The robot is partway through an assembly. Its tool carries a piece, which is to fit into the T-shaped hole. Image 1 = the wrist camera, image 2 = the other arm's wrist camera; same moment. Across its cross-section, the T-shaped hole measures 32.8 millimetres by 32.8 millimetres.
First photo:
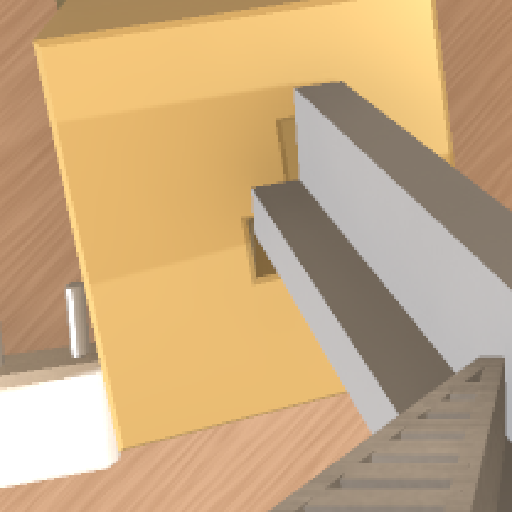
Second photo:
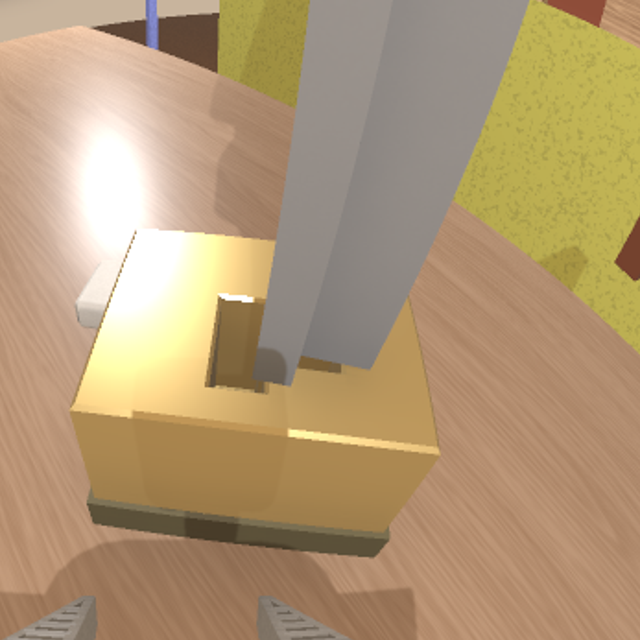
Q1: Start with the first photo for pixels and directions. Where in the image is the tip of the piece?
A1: (322, 152)

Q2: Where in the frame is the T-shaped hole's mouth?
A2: (325, 190)

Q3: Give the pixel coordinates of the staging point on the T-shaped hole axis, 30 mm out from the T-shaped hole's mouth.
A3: (340, 247)

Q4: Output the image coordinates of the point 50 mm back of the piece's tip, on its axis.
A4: (399, 234)

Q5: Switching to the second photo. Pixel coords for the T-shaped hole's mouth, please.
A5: (279, 343)

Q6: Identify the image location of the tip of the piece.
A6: (316, 342)

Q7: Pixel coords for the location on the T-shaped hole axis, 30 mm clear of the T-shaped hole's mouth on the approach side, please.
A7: (296, 248)

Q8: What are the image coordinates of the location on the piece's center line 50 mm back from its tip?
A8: (365, 187)

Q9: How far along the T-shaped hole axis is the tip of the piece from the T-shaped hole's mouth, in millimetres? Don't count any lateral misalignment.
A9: 2 mm

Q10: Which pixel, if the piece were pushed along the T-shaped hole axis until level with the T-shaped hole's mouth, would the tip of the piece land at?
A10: (314, 349)

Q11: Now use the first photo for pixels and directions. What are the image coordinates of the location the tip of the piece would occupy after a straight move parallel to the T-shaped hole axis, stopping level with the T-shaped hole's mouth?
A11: (321, 148)

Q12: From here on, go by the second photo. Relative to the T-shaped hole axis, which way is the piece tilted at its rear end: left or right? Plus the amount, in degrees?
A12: right, 2°

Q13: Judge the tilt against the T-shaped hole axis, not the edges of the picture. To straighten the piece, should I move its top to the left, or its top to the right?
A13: Top to the left

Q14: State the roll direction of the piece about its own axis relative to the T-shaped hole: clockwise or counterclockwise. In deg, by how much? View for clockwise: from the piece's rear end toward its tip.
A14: clockwise, 5°

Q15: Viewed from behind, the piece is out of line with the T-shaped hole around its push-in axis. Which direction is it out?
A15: Clockwise

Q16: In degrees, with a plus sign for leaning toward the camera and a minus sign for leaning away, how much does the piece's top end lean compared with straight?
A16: +9°

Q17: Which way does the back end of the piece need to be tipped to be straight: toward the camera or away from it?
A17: The back end needs to be tipped away from the camera.

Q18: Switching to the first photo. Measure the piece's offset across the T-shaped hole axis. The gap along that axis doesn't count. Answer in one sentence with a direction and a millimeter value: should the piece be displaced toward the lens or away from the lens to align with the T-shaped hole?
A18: It should be displaced 9 mm away from the lens.

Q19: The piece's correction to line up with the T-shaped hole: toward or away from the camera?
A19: Away
